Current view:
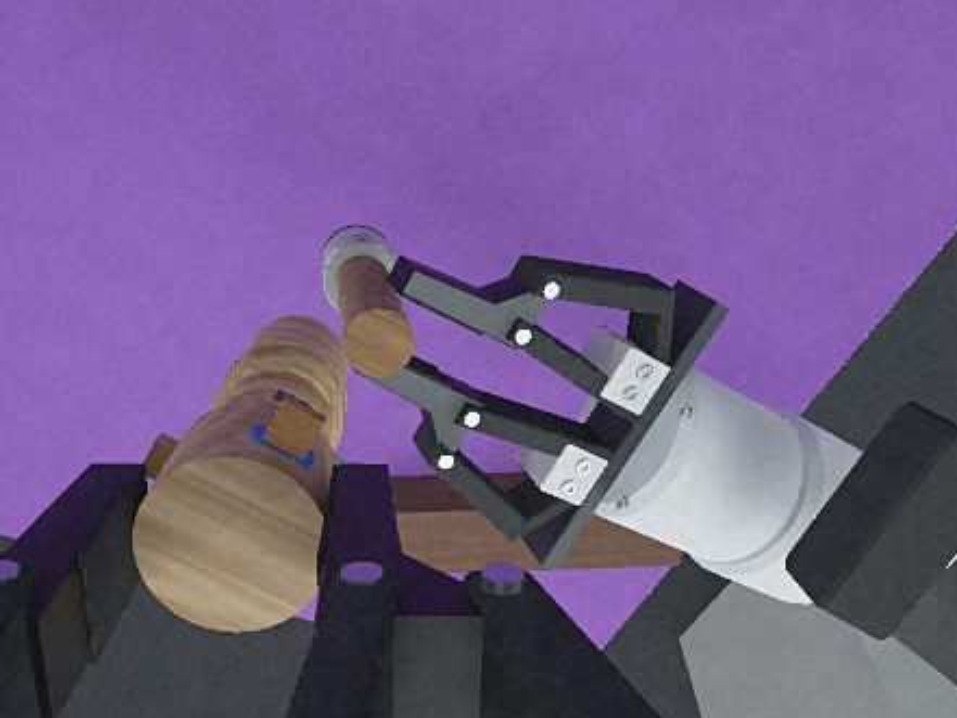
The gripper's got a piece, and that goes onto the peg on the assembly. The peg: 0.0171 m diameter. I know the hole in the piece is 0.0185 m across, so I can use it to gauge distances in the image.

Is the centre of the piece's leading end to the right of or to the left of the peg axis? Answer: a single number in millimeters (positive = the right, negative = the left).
-19.6

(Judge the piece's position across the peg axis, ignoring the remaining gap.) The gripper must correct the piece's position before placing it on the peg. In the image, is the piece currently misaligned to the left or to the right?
To the left

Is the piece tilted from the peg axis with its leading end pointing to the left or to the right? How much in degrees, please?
5° right

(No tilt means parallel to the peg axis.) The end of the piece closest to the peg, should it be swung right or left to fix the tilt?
It should be swung left.
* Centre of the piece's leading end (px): (297, 364)
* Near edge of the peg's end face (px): (375, 309)
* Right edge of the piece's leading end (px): (347, 360)
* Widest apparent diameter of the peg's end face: 71 px
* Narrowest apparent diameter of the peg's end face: 68 px
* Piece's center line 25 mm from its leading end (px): (284, 400)
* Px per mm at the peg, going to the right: 4.1
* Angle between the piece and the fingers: 0°
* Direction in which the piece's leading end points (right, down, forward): [-0.01, -0.33, 0.94]
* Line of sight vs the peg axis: 16°
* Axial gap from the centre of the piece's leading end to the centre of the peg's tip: 11.4 mm
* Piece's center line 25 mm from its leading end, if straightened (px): (296, 400)
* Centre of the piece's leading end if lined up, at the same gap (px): (383, 356)
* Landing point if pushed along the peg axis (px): (297, 350)
